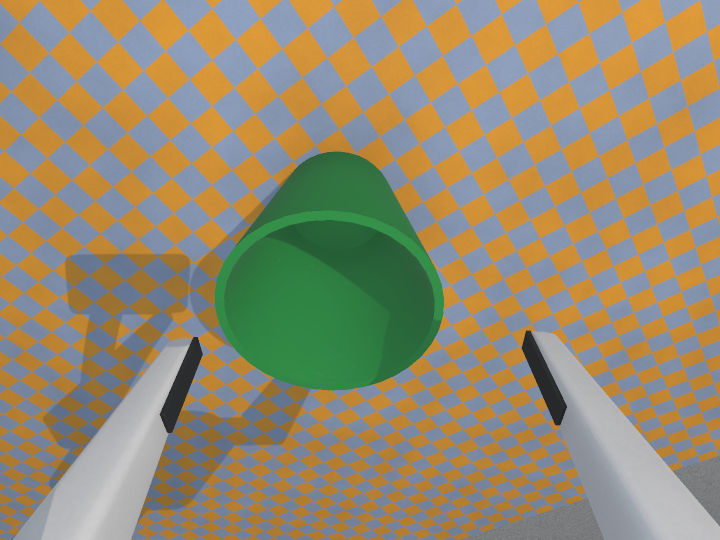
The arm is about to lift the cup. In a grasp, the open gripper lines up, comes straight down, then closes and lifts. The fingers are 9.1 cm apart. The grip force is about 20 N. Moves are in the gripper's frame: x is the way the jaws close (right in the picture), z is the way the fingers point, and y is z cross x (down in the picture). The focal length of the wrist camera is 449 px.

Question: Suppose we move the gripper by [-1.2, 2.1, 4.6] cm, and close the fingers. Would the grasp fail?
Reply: No.

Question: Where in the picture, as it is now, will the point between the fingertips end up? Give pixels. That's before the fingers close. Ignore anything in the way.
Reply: [330, 301]
